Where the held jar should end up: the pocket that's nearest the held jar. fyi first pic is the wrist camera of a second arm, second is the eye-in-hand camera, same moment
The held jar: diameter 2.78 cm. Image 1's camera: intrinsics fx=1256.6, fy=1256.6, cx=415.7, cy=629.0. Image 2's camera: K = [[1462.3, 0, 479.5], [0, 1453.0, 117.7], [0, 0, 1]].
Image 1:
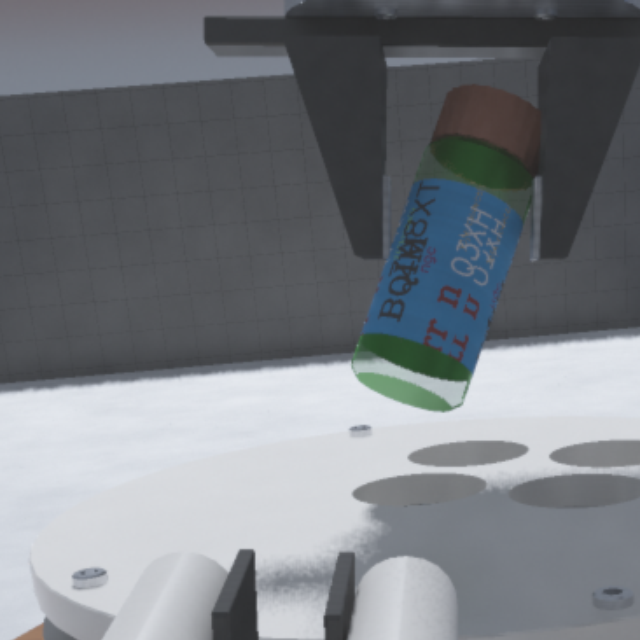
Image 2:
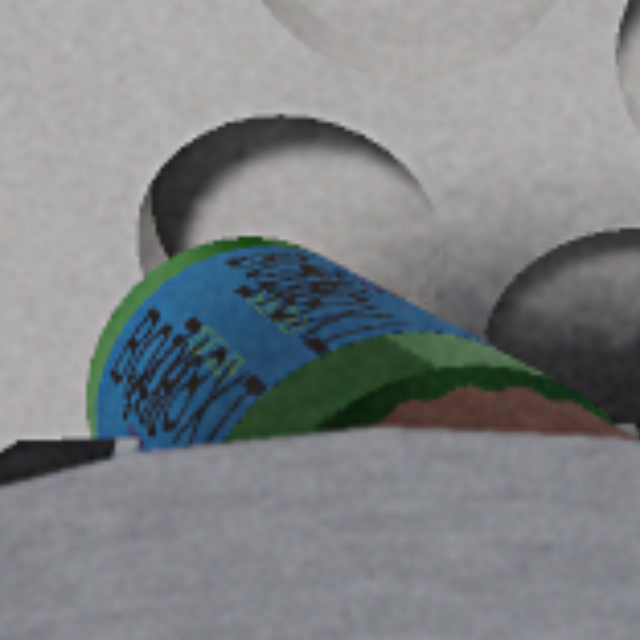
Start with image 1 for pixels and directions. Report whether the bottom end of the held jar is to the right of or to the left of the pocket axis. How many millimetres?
left, 1.8 mm
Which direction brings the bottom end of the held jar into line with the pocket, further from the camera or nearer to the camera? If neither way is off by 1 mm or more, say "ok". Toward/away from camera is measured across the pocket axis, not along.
ok
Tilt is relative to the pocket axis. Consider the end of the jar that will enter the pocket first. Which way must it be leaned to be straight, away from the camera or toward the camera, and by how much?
Away from the camera, 23°
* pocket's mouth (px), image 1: [419, 488]
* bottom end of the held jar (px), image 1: [404, 392]
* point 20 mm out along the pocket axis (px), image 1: [413, 405]
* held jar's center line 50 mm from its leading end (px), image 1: [472, 193]
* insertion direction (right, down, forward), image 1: [0.07, 0.94, 0.34]
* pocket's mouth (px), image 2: [290, 251]
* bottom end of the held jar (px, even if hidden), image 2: [238, 383]
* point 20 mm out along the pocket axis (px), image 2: [263, 364]
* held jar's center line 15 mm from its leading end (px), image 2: [279, 424]
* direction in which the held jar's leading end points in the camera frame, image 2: [-0.38, -0.06, 0.92]
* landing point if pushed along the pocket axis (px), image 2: [272, 250]
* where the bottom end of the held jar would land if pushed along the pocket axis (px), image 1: [411, 489]
